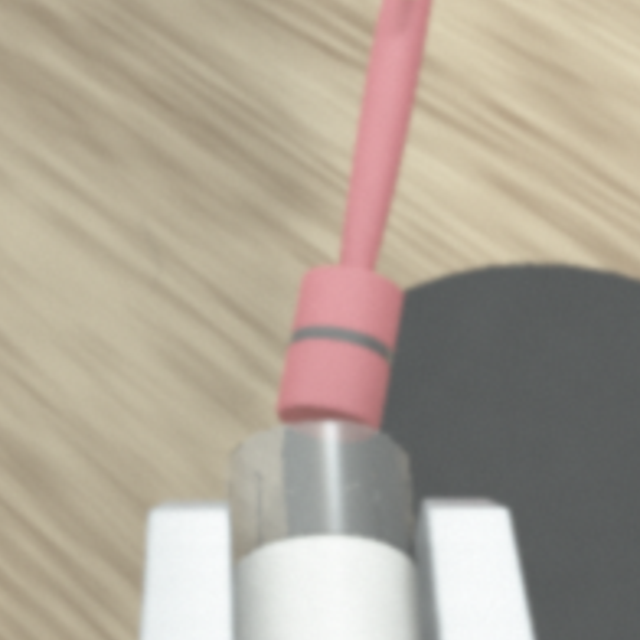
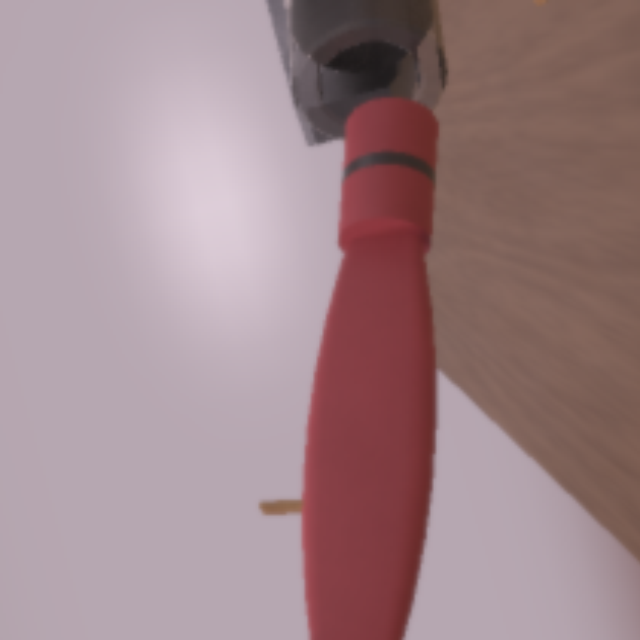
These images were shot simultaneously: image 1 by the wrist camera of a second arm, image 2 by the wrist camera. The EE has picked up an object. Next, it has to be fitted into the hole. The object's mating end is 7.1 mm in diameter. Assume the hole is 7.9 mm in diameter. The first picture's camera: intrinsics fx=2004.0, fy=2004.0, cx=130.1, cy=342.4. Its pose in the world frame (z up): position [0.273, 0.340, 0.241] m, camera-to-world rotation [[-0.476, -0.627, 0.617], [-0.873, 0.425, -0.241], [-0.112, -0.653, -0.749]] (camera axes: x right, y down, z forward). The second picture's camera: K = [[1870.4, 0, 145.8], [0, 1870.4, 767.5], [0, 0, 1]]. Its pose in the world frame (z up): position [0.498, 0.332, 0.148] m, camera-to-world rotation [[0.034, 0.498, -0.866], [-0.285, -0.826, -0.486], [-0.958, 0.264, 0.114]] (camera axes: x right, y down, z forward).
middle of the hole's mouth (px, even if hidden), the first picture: x=316, y=462
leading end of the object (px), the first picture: x=325, y=423
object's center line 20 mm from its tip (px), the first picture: x=376, y=164
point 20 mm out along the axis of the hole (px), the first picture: x=304, y=217
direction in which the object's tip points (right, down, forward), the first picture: [-0.21, 0.92, -0.34]
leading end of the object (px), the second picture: x=392, y=123
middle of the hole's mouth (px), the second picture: x=369, y=85
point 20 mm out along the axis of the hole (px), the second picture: x=390, y=277
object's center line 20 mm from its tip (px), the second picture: x=376, y=359
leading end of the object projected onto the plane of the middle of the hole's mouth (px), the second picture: x=388, y=89
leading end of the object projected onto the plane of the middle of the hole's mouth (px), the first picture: x=328, y=471
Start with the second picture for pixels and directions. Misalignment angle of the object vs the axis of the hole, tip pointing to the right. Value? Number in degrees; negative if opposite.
9
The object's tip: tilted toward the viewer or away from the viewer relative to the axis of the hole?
toward
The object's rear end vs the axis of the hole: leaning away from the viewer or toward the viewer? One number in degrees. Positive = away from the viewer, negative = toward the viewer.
14
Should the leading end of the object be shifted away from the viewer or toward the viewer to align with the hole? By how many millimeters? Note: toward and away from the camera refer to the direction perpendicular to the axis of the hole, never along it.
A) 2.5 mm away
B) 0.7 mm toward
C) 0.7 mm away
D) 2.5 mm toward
B
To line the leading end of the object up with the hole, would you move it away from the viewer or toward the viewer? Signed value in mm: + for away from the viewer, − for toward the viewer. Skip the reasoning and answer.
-0.7
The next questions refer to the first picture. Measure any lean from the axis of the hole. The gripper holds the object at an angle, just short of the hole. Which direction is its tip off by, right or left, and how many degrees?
Left, 13 degrees
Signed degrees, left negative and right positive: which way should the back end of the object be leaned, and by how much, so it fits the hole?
-13°
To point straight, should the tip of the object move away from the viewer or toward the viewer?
toward
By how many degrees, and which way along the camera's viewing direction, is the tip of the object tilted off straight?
10° away from the camera
